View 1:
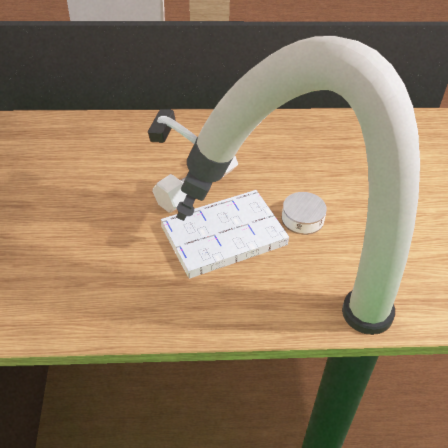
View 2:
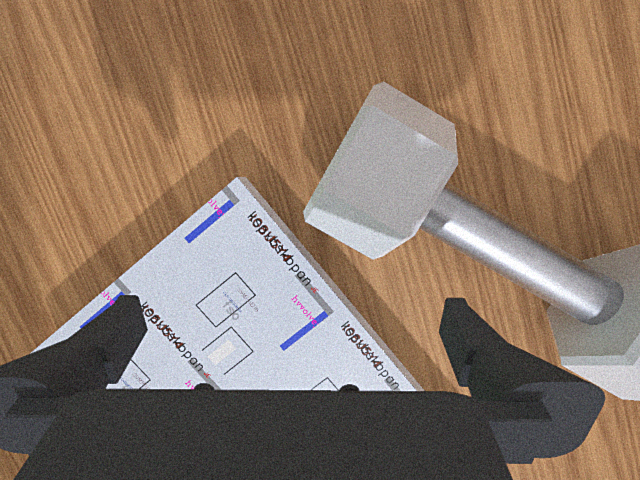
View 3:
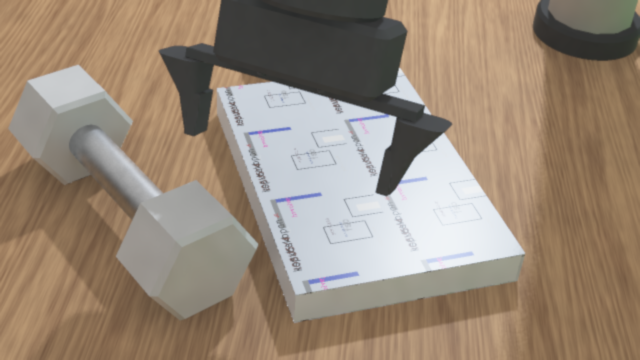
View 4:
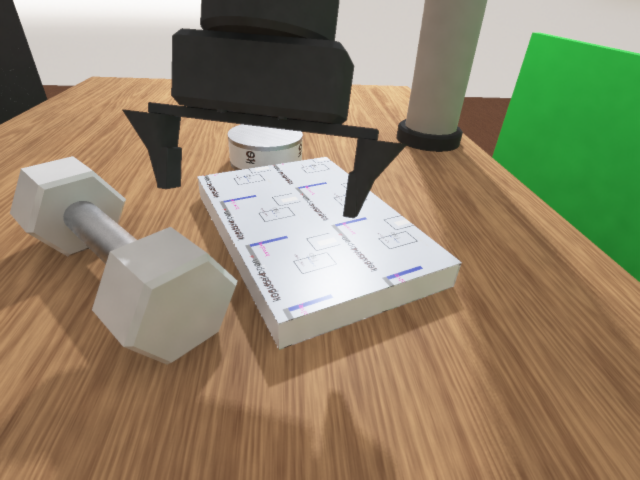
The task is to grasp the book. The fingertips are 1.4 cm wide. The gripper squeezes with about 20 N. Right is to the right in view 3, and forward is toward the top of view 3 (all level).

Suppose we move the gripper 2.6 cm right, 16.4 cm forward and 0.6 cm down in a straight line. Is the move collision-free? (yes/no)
yes
